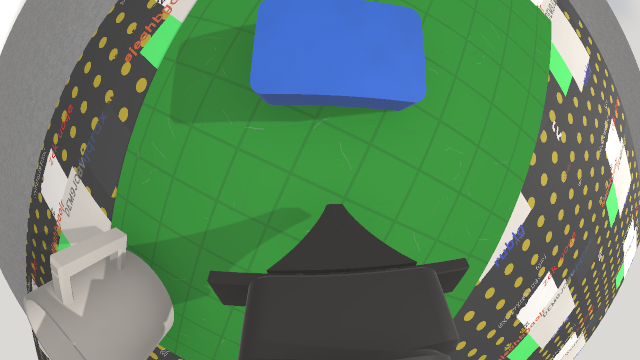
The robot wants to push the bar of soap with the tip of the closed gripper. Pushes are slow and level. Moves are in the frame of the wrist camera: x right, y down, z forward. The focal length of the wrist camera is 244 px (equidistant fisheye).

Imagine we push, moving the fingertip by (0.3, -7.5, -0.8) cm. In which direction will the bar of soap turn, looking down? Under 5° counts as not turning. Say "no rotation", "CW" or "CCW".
no rotation

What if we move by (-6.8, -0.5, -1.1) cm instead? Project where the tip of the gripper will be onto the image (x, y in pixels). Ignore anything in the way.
(211, 200)

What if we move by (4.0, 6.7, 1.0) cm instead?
(391, 302)
